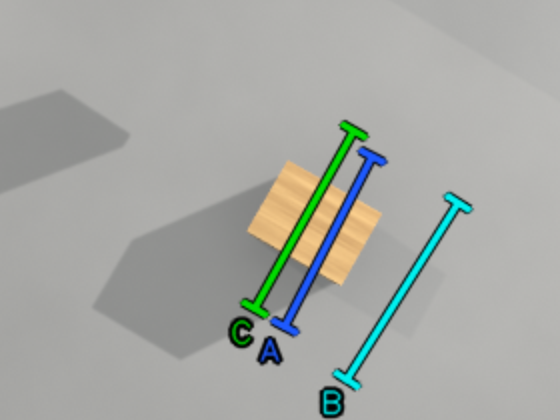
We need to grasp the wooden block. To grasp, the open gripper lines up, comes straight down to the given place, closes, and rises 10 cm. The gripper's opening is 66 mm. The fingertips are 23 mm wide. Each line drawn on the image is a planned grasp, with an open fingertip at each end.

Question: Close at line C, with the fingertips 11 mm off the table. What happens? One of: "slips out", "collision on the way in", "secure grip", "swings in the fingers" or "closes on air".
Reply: secure grip
